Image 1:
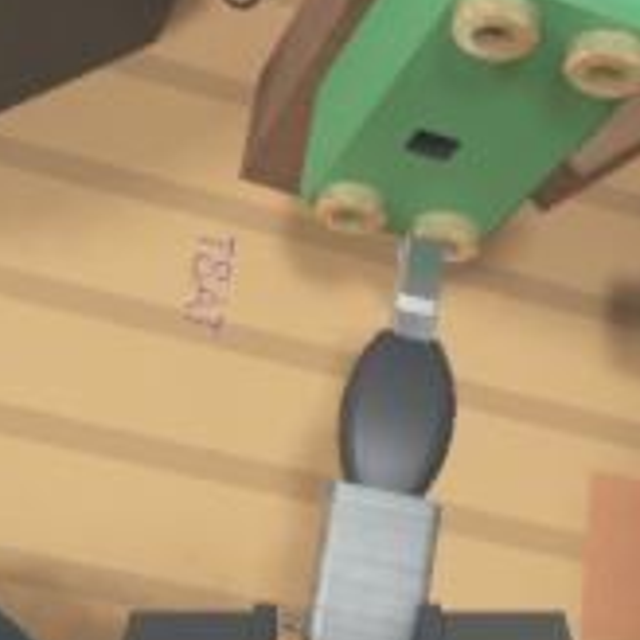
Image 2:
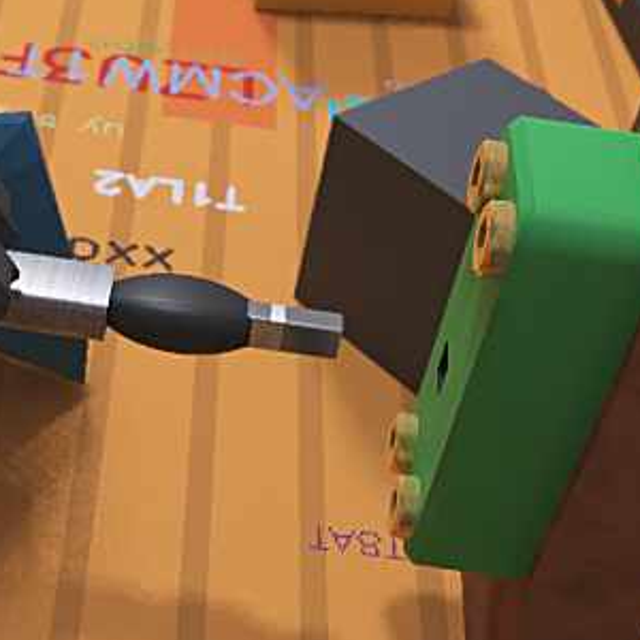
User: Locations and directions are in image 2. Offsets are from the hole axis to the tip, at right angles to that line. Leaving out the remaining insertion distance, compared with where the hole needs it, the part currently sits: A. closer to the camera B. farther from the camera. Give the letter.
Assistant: A
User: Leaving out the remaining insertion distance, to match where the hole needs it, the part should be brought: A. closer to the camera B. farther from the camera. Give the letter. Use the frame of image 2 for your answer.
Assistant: B
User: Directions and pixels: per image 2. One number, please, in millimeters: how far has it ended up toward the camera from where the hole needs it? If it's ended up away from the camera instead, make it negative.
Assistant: +1.3 mm
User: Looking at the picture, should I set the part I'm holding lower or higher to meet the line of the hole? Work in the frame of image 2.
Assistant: lower
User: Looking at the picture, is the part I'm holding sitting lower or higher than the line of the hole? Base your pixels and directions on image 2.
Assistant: higher
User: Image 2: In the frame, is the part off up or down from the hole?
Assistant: up
